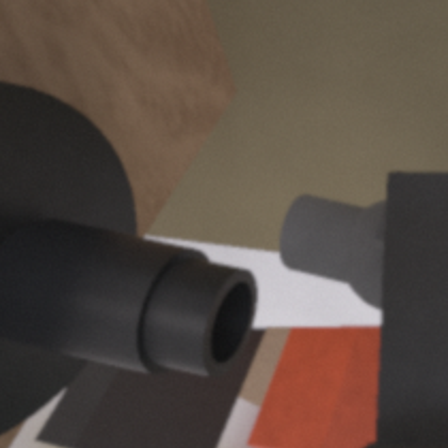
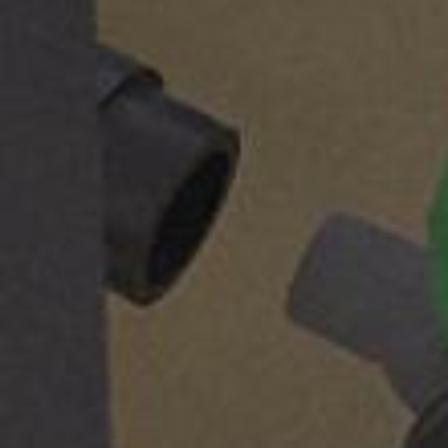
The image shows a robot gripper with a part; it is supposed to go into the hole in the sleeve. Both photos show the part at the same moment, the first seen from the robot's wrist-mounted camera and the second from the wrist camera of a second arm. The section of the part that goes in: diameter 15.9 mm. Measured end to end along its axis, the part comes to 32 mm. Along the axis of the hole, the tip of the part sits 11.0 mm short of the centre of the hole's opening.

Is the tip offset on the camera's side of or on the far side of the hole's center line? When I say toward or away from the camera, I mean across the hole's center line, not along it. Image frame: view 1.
Camera's side

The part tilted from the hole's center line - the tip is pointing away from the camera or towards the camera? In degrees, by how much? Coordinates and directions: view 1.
Away, 2°

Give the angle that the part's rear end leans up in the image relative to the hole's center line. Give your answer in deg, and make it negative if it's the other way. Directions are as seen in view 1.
-2

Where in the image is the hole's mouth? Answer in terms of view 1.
(233, 322)

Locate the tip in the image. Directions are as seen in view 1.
(295, 231)

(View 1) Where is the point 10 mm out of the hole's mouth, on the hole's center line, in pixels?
(277, 331)

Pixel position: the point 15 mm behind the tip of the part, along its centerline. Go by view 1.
(366, 247)

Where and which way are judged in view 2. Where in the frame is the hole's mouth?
(187, 218)

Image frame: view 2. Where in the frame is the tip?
(313, 263)

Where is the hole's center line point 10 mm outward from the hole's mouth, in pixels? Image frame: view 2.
(263, 259)

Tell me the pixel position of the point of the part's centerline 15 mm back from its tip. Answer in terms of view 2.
(424, 317)

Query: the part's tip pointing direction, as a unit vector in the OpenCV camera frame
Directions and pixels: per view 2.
[-0.82, -0.39, 0.43]

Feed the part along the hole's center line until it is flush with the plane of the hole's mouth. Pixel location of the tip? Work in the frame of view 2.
(238, 223)

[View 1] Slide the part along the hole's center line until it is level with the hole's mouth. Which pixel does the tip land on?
(244, 220)
